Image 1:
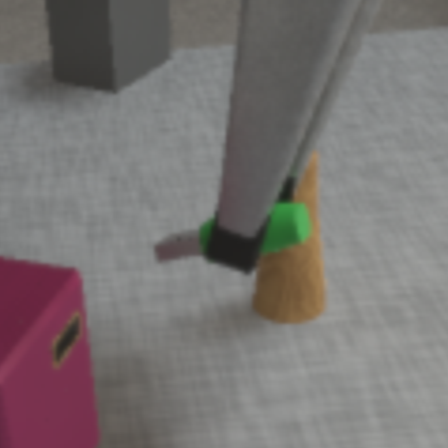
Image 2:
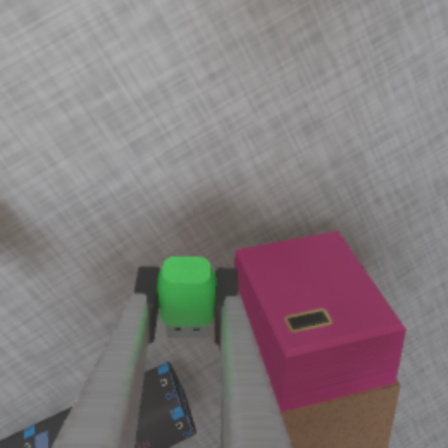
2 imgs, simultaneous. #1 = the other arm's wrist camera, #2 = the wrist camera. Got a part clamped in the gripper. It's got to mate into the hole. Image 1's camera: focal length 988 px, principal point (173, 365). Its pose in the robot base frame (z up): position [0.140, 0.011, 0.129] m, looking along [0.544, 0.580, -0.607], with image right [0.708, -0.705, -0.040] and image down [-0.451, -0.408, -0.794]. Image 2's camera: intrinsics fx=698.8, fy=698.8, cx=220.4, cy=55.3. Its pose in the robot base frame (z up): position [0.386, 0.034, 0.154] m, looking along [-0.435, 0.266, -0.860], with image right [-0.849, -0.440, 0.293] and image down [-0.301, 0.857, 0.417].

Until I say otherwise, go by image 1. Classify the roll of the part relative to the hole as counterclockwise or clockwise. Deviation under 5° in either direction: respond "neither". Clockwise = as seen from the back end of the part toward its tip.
Clockwise

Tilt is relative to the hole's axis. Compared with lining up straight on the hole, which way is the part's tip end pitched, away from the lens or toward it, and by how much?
Away from the lens, 6°

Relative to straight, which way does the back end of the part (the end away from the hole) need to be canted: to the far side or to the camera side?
Far side

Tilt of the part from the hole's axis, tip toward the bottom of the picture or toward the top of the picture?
Down

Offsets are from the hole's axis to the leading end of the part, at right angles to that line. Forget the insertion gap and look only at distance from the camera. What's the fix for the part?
Move it toward the camera.

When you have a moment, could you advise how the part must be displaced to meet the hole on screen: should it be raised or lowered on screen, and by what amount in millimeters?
Lowered, 23.7 mm

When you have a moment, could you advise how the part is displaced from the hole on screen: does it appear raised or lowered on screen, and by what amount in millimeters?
Raised, 23.7 mm
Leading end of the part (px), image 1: (163, 248)
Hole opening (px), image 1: (66, 339)
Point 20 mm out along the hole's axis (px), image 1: (154, 355)
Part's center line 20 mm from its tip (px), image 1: (242, 234)
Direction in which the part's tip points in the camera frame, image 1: [-0.92, 0.12, 0.38]
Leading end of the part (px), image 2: (187, 330)
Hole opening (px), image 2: (308, 320)
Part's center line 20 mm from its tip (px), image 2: (187, 297)
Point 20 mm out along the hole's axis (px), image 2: (313, 271)
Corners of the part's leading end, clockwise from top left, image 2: (167, 322), (208, 323), (207, 338), (166, 337)
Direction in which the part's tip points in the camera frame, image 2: [-0.03, 0.73, 0.69]
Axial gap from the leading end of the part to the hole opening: 7.6 mm
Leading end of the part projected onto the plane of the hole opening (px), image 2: (187, 349)
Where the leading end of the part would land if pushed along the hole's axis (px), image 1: (134, 244)

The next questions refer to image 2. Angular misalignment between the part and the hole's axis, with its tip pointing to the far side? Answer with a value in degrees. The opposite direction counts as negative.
18

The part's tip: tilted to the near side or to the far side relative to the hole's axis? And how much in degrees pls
18° to the far side
